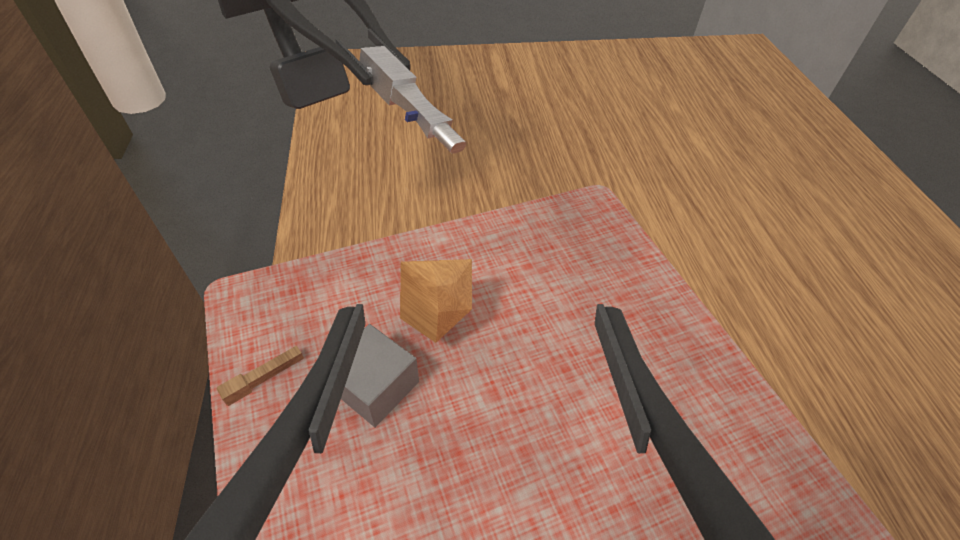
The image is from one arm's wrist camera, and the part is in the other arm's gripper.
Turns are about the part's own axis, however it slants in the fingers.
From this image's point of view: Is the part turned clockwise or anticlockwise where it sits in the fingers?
clockwise
